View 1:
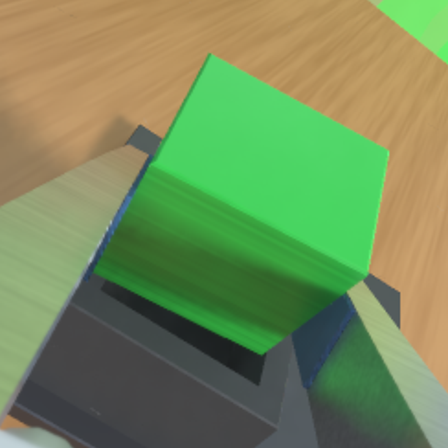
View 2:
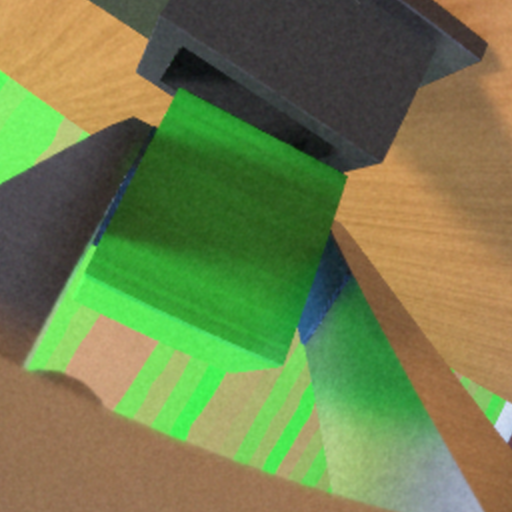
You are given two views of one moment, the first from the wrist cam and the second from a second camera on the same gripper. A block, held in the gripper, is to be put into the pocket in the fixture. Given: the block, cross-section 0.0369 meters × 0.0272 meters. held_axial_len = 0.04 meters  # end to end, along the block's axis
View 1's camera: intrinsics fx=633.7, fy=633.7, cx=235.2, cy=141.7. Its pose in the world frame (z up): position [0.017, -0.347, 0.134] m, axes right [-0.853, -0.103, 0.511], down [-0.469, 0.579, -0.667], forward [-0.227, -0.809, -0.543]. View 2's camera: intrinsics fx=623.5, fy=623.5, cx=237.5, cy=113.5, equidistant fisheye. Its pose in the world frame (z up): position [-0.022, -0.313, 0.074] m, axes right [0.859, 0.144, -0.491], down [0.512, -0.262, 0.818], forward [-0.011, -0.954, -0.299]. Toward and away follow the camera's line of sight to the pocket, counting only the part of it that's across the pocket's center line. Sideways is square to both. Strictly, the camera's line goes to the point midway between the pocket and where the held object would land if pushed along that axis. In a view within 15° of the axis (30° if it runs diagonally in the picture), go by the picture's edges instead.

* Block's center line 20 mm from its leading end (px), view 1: (236, 213)
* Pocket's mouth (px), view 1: (199, 289)
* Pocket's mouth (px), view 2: (243, 113)
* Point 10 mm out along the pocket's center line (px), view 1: (222, 264)
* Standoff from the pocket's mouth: 8.1 mm
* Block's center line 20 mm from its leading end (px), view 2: (207, 239)
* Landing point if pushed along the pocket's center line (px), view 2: (261, 124)
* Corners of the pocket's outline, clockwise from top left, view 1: (148, 205), (281, 289), (259, 386), (100, 290)
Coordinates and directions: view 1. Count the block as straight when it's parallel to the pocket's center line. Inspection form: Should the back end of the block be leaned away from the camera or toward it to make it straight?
The back end should be leaned 15° away from the camera.
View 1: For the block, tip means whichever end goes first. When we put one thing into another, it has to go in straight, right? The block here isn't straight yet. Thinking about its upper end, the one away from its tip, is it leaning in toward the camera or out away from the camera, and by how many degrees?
In toward the camera, 15 degrees.
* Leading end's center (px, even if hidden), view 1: (200, 258)
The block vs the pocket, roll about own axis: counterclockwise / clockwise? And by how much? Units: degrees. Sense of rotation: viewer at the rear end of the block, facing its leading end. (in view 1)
3° counterclockwise
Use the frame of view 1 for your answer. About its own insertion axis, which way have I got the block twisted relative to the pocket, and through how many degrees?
Counterclockwise, through 3 degrees.
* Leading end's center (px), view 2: (243, 156)
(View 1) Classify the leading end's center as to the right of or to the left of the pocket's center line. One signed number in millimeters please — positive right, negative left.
-4.3
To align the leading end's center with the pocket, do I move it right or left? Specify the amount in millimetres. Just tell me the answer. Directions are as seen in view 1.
4.3 mm right
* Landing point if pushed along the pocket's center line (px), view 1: (182, 279)
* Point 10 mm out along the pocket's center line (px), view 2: (220, 152)
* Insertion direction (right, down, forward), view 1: [-0.51, 0.67, 0.54]
